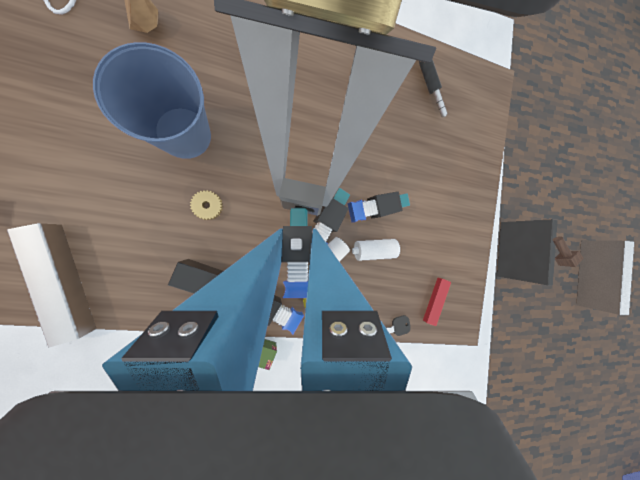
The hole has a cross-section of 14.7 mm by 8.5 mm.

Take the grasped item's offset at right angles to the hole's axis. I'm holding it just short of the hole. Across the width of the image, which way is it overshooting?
To the left.
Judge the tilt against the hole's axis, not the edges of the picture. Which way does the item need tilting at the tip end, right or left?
Right
